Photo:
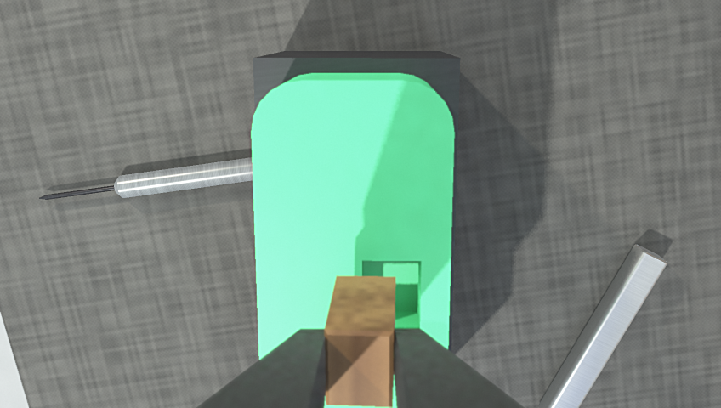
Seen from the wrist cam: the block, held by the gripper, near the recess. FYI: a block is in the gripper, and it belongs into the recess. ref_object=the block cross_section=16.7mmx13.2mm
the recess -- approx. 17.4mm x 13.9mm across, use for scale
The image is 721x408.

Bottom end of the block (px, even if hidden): (366, 308)
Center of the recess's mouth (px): (391, 295)
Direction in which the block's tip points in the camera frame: [0.06, -0.32, 0.95]
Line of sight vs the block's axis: 26.7°
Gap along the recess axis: 8 mm
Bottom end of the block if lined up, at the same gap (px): (391, 308)
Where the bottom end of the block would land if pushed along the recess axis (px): (366, 296)
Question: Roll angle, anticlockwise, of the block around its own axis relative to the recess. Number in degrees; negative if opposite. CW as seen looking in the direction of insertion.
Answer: 0.0
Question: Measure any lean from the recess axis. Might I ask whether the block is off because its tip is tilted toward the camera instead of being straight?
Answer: Yes
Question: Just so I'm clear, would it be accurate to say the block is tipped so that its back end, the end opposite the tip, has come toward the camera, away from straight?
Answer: No
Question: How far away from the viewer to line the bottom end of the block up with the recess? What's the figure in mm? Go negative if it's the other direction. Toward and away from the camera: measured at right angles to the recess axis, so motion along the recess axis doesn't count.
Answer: 0
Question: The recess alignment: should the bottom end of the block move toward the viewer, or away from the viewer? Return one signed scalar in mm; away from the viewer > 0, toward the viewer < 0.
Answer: 0
